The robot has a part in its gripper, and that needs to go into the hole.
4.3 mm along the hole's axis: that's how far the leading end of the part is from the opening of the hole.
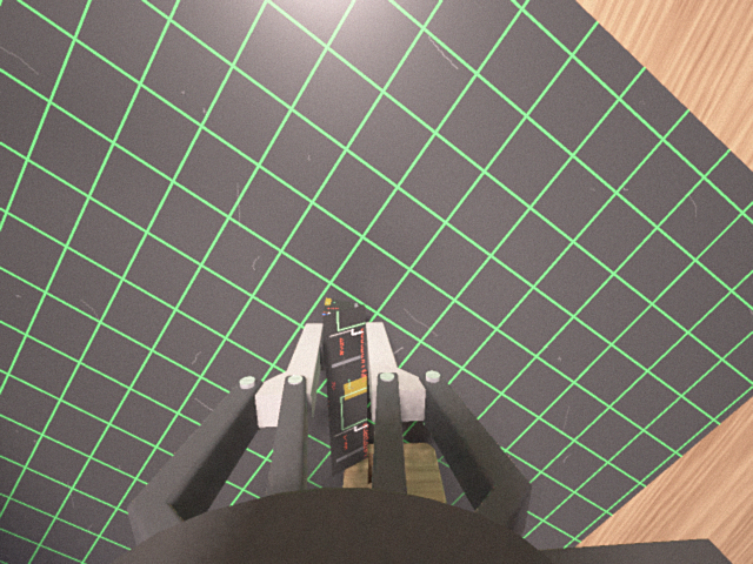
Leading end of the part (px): (344, 459)
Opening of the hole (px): (379, 466)
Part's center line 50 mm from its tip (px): (341, 374)
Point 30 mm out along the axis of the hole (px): (379, 418)
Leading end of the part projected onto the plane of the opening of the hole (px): (345, 466)
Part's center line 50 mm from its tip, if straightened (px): (340, 374)
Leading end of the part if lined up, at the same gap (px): (379, 460)
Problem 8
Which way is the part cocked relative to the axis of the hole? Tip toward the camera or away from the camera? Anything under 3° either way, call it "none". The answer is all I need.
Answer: none
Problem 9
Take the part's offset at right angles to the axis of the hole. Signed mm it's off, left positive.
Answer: 17.9 mm
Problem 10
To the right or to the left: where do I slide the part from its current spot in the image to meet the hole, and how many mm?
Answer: To the right, 17.9 mm
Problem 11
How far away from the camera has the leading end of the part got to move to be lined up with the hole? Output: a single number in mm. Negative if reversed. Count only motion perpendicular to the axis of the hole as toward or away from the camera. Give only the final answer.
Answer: -1.9
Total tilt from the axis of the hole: 0°
